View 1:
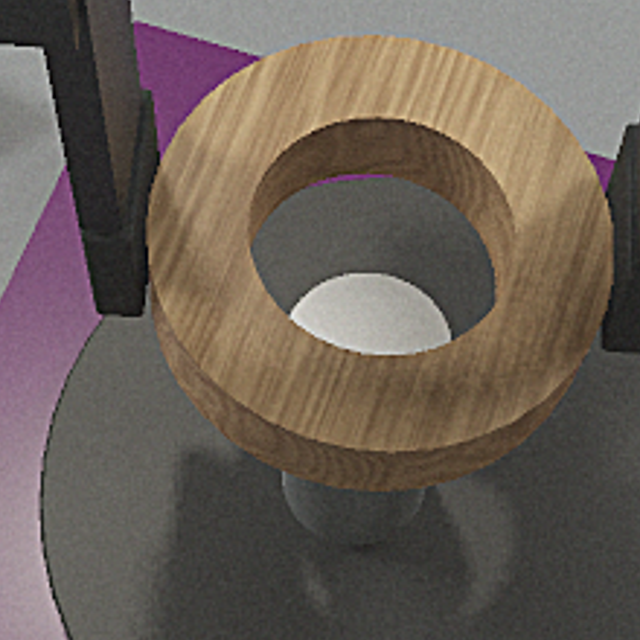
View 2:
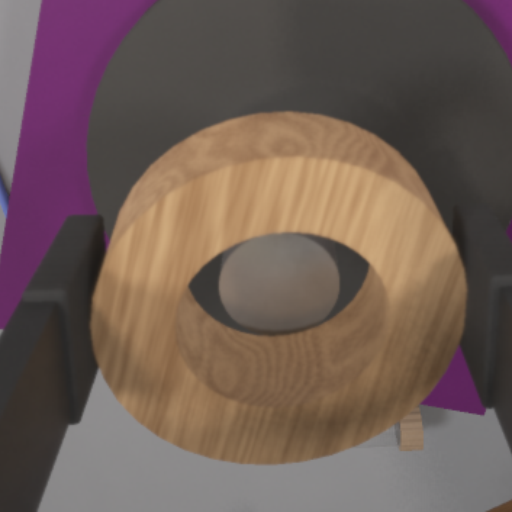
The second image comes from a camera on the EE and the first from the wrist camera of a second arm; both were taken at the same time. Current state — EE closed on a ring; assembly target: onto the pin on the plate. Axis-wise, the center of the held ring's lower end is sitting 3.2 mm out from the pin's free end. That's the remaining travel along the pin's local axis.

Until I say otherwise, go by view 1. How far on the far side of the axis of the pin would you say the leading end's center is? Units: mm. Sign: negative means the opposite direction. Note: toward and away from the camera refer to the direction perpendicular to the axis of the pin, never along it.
8.4

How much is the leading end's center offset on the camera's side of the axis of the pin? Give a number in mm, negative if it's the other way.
-8.4

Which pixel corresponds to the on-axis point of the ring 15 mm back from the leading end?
(382, 233)

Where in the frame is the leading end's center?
(371, 284)

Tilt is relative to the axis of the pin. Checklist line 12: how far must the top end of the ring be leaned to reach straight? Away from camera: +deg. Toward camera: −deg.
2.5°

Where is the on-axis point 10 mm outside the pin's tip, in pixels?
(370, 312)

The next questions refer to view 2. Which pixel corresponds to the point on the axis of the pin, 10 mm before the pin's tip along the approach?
(280, 324)

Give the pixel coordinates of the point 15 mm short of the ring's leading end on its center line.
(284, 322)

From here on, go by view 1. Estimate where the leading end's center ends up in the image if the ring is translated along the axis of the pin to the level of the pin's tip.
(370, 295)

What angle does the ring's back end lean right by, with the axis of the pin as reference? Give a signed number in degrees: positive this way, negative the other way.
3.2

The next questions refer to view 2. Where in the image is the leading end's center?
(278, 260)

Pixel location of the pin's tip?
(279, 285)

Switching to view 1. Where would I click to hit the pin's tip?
(367, 346)

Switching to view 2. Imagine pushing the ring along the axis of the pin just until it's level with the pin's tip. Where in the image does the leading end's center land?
(278, 249)

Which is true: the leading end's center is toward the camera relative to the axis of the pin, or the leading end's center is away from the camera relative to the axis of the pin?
Toward

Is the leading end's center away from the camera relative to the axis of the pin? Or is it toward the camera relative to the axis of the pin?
Toward
